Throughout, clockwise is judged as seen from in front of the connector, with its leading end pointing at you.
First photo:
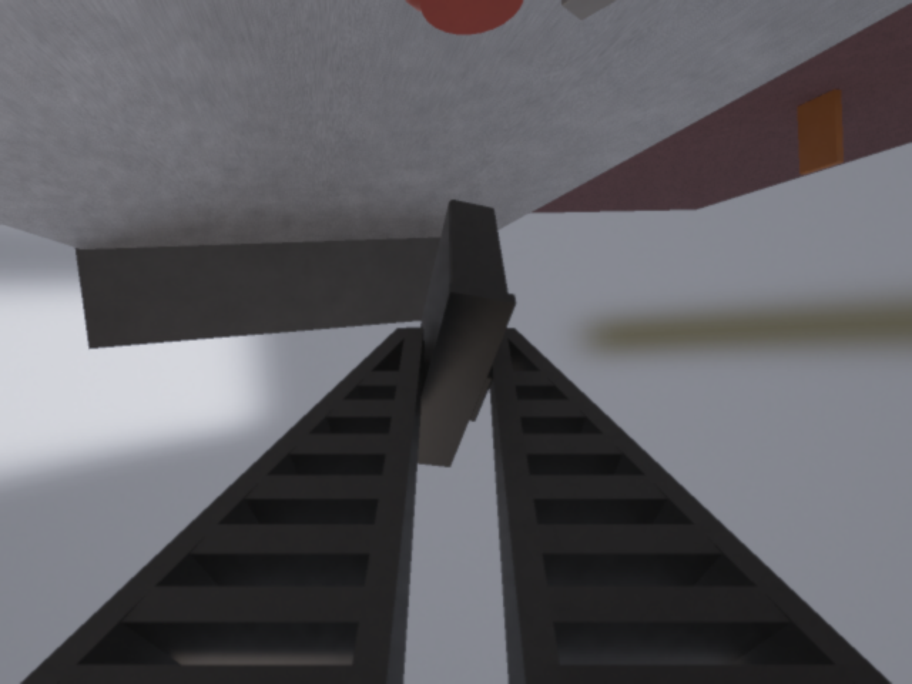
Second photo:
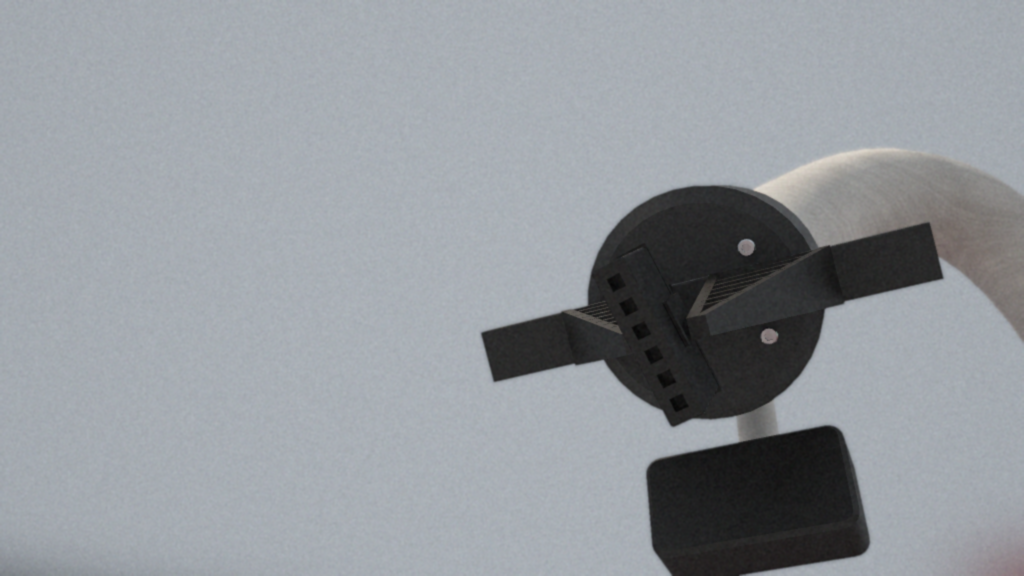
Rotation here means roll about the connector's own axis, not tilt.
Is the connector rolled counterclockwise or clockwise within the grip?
Counterclockwise
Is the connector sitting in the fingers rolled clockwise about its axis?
No
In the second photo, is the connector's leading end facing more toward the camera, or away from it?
Toward
